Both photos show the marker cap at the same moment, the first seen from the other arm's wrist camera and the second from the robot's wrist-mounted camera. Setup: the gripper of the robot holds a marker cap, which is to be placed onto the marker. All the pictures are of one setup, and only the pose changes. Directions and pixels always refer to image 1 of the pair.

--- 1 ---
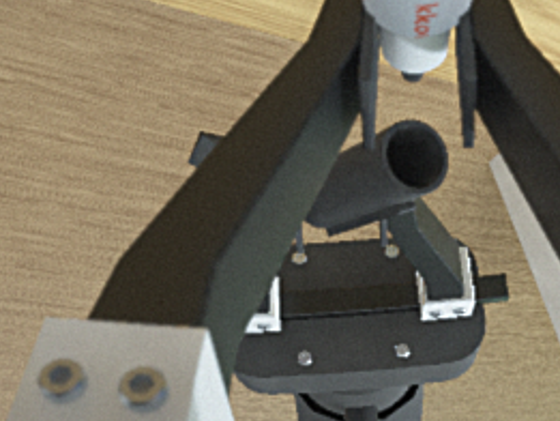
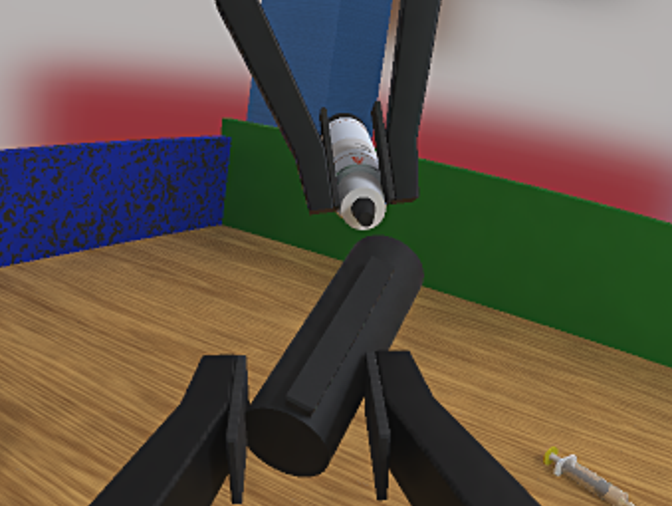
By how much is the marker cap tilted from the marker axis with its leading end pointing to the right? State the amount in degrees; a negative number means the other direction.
27
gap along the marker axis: 33 mm

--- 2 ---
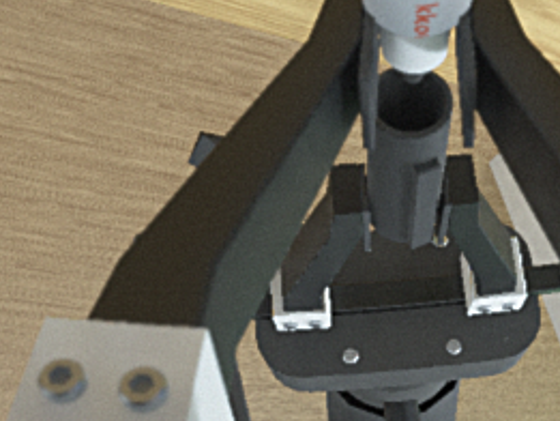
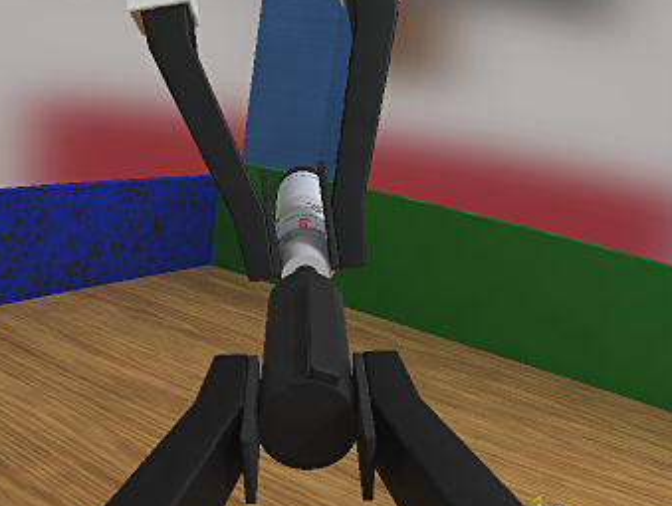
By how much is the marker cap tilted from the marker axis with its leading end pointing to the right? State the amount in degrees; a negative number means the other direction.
0
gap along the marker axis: 9 mm

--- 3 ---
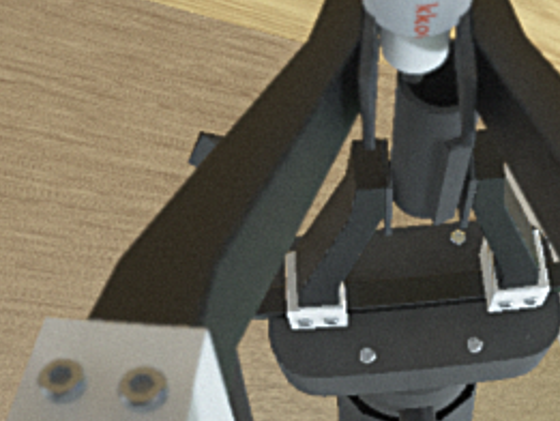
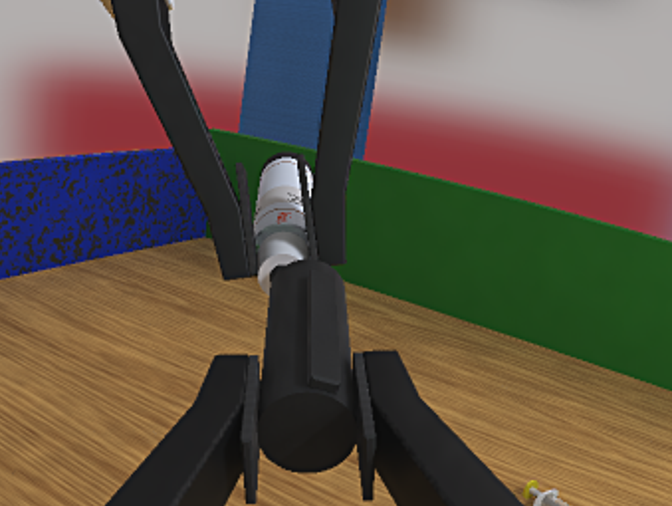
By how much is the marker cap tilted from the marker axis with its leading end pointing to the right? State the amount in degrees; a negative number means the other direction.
1
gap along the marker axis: 1 mm

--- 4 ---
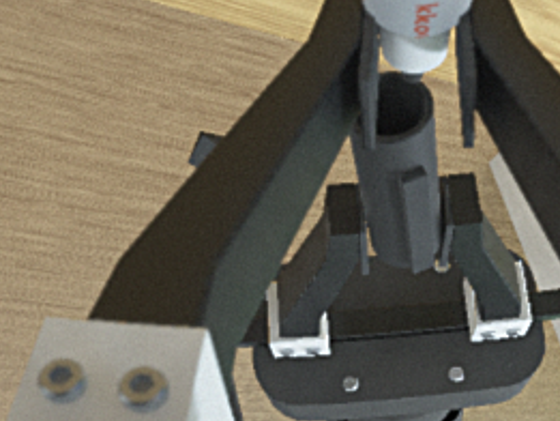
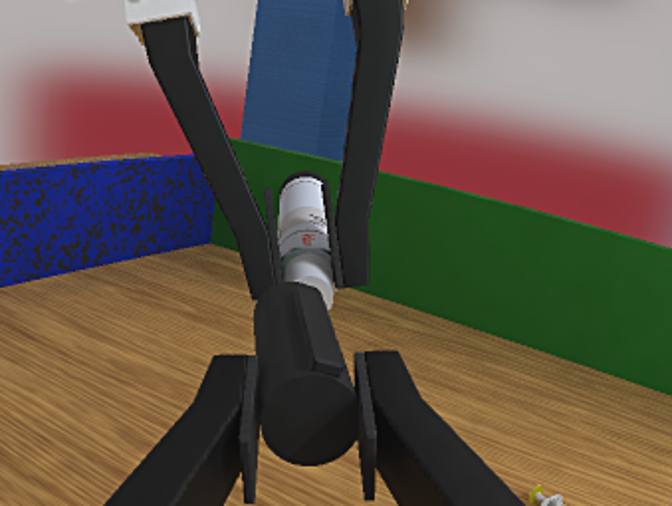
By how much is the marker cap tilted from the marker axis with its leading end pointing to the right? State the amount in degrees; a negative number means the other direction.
-5
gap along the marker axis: 7 mm
